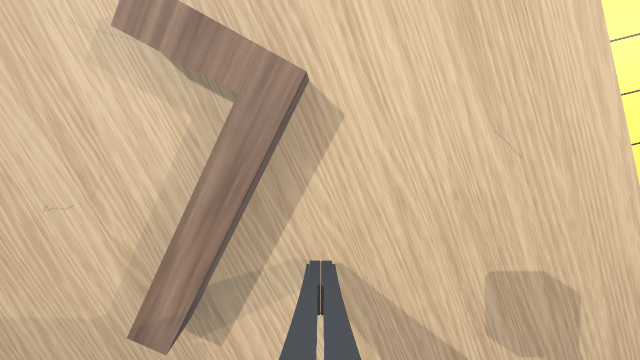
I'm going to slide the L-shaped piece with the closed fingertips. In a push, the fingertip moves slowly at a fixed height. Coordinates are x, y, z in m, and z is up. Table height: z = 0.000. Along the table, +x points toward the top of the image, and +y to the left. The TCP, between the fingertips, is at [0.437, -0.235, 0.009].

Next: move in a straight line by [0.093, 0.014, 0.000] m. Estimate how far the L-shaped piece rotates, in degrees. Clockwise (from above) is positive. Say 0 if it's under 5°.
-11
